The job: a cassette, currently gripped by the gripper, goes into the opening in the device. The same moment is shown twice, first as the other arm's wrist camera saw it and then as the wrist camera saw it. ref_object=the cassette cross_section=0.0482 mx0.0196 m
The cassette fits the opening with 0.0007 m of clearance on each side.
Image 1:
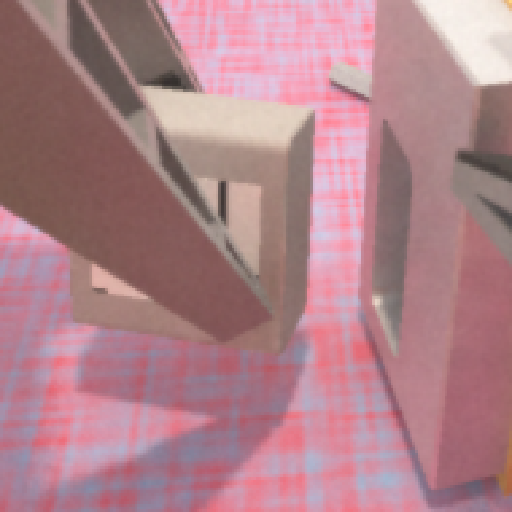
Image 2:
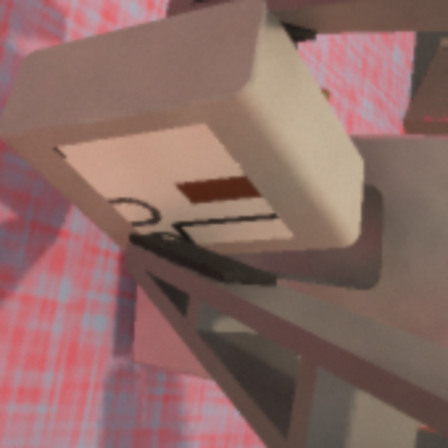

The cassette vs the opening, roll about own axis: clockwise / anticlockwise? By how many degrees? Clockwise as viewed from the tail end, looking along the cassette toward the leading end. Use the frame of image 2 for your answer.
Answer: 9 degrees anticlockwise
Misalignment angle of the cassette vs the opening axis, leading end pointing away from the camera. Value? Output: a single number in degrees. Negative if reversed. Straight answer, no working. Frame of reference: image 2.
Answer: -1
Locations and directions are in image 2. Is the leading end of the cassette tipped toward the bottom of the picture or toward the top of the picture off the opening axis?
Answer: Down
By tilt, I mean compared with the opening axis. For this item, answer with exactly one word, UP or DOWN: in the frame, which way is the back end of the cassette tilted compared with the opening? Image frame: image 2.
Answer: UP
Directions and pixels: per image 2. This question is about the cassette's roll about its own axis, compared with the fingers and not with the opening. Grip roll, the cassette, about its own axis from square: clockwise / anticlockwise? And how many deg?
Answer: 18 degrees anticlockwise
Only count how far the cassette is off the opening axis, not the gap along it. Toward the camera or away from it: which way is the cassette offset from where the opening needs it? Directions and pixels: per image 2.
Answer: Toward
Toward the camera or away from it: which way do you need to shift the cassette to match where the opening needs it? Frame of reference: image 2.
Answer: Away
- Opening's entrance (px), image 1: (390, 239)
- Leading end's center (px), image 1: (298, 231)
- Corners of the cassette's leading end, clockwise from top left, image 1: (315, 106), (307, 305), (281, 358), (288, 143)
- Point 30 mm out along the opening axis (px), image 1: (244, 264)
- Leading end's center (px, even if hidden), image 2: (240, 209)
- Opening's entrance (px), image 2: (268, 227)
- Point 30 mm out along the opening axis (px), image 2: (194, 225)
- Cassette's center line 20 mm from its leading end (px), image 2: (192, 153)
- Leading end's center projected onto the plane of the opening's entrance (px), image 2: (282, 212)
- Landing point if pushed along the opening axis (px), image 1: (386, 217)
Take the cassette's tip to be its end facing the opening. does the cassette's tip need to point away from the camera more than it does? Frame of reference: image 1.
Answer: yes
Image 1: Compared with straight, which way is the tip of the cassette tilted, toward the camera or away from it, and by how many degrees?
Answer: Toward the camera, 23°
